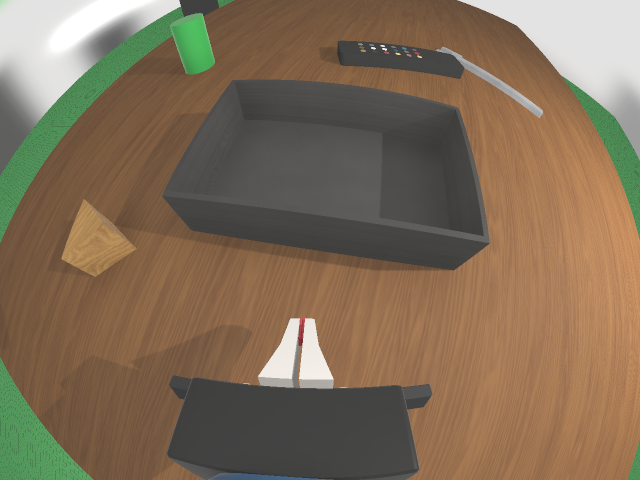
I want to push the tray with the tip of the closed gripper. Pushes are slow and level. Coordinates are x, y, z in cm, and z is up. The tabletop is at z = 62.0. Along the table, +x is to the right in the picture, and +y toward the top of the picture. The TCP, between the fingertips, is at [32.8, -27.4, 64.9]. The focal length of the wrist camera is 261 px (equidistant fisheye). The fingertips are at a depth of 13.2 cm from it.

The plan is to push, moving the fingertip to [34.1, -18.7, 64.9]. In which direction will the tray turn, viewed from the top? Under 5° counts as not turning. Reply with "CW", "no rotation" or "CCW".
no rotation

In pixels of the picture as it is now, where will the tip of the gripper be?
[325, 184]
